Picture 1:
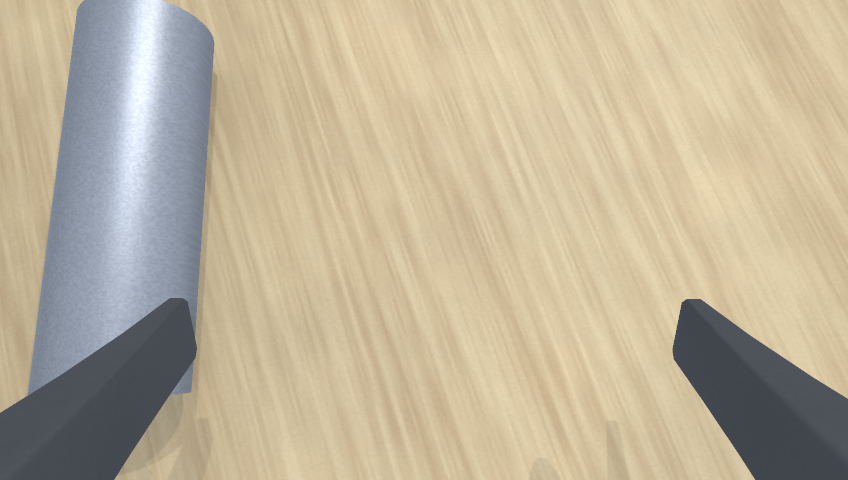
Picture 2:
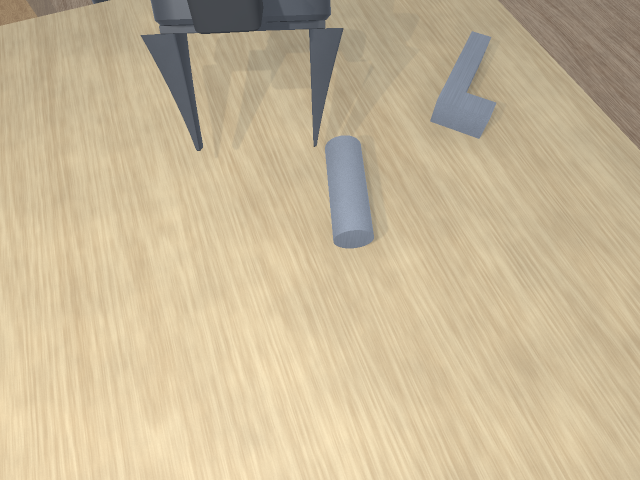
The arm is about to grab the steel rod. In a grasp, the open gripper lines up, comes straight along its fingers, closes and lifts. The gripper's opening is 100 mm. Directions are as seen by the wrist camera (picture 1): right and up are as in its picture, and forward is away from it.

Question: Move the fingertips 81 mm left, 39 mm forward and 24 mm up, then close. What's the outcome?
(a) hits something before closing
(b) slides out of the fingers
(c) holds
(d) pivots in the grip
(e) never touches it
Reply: c
